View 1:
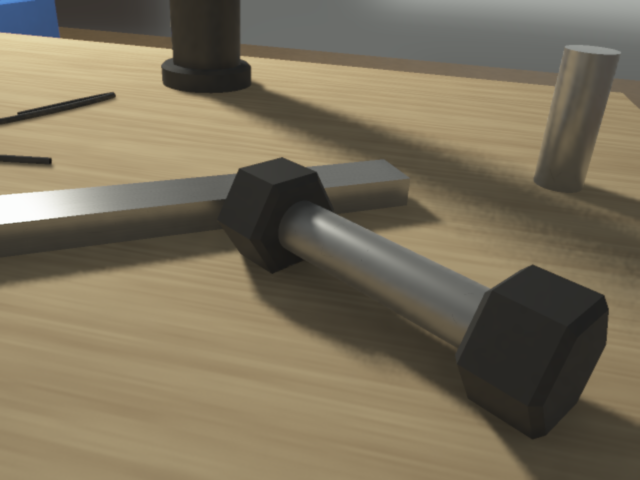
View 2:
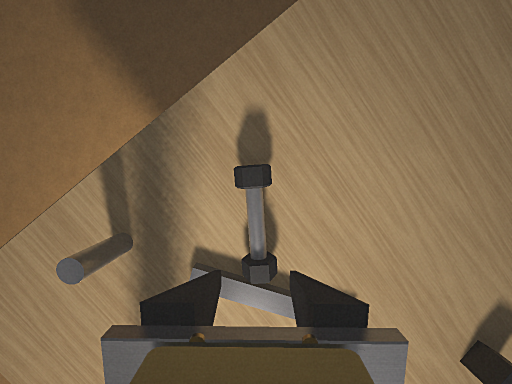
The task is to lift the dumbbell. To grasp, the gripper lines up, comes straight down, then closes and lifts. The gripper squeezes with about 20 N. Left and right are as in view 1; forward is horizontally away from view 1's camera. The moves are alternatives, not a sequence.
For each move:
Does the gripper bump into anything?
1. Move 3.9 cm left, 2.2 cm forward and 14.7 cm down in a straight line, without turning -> No
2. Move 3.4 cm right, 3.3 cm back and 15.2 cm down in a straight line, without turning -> Yes
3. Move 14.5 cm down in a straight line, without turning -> No
